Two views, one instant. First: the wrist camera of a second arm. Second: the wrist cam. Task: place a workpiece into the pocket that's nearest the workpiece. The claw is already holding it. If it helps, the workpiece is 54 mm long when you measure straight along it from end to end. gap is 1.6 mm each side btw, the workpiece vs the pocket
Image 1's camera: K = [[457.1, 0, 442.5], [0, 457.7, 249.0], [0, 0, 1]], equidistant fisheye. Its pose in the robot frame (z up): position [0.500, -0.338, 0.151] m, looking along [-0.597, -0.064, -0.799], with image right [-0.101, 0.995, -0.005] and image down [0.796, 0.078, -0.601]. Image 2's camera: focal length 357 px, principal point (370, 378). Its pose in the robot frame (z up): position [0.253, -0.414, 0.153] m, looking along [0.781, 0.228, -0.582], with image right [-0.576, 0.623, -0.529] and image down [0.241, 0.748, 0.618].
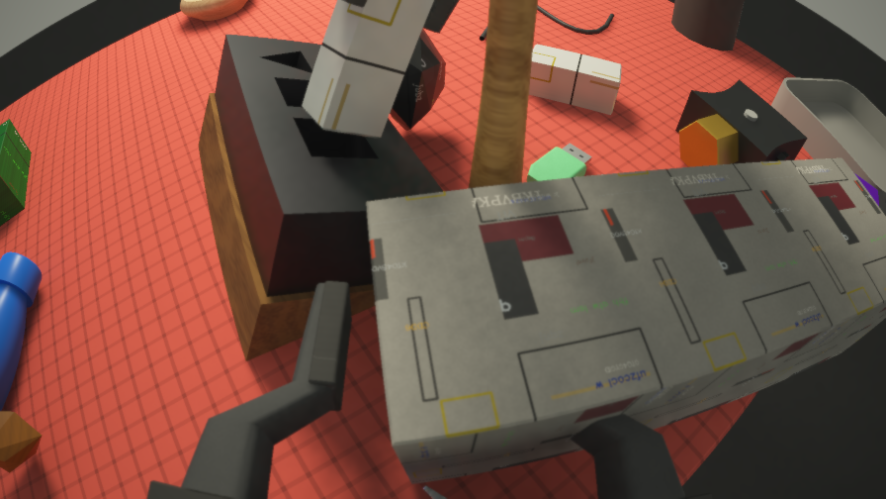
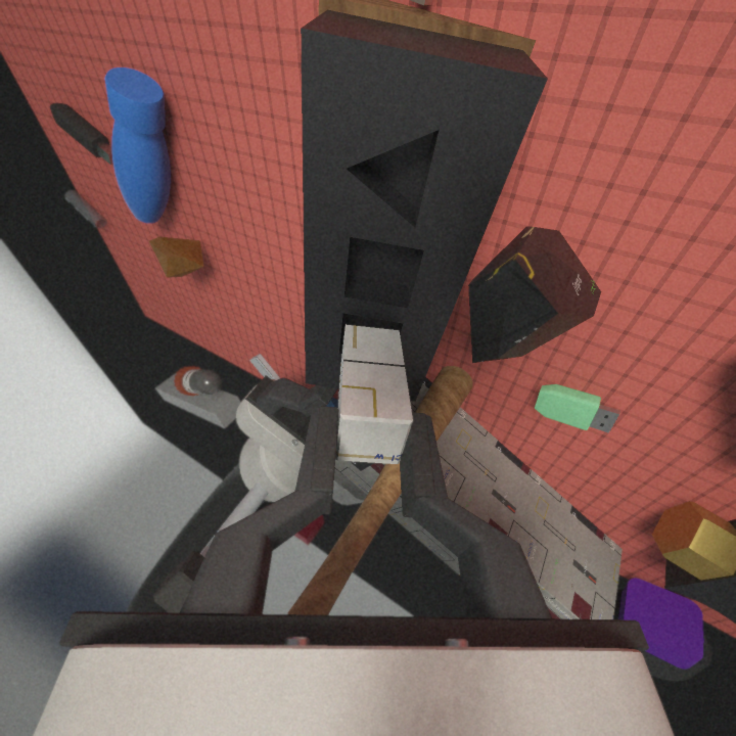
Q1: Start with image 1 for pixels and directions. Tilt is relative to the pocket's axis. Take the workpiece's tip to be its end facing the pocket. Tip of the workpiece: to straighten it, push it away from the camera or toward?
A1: Away

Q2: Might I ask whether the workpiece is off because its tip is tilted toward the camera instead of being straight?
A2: Yes

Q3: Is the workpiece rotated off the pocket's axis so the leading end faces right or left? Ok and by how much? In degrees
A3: 0°

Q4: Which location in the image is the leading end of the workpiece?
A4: (339, 123)

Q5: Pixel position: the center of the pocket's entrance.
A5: (334, 137)

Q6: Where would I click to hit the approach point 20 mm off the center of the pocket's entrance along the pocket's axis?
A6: (350, 89)

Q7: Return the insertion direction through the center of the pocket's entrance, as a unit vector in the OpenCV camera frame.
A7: [-0.39, 0.71, 0.59]

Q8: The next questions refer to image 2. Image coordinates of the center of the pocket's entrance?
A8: (369, 339)

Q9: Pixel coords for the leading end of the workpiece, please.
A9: (368, 348)

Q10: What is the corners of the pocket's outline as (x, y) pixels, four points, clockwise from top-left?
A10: (343, 313), (403, 323), (392, 362), (339, 354)

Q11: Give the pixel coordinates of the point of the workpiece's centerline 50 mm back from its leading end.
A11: (371, 434)

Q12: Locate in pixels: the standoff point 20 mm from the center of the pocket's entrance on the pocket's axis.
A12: (364, 373)

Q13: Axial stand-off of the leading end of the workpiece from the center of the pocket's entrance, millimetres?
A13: 5.8 mm

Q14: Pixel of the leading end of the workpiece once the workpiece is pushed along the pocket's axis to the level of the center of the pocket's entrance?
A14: (370, 339)

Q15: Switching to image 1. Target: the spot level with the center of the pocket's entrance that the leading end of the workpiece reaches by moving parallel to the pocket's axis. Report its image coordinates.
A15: (335, 136)
